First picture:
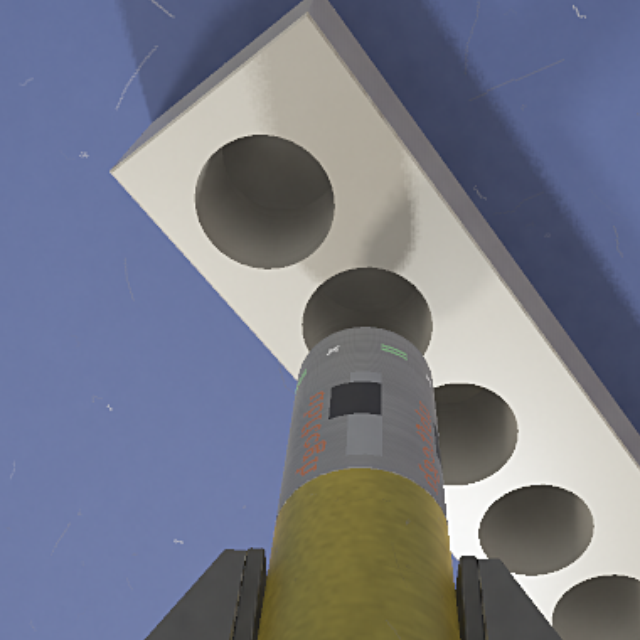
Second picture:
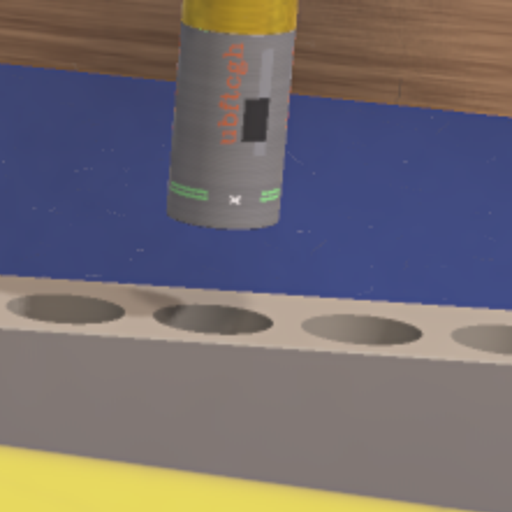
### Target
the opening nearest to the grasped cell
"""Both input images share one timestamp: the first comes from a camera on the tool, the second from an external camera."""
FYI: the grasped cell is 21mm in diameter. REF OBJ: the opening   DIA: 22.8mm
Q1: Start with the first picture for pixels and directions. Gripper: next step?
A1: It's lined up and straight, so slide it straight in.
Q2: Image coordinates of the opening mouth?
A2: (367, 327)
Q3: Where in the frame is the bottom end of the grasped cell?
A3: (365, 386)
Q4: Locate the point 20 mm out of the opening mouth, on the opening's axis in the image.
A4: (366, 385)
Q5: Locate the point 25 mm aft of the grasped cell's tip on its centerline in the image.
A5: (362, 482)
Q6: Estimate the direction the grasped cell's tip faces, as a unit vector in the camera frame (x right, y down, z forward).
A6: [0.01, -0.48, 0.88]
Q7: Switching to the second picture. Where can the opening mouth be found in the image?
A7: (213, 319)
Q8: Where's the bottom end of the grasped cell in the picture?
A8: (222, 217)
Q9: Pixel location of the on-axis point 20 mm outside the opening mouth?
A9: (221, 215)
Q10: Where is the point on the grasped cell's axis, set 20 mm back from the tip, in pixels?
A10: (231, 111)
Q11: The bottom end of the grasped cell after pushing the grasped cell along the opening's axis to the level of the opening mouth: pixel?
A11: (213, 319)
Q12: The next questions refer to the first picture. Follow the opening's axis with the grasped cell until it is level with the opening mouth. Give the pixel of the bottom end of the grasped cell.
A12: (366, 329)
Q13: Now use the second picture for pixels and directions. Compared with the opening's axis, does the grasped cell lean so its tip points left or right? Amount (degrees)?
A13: 0 degrees
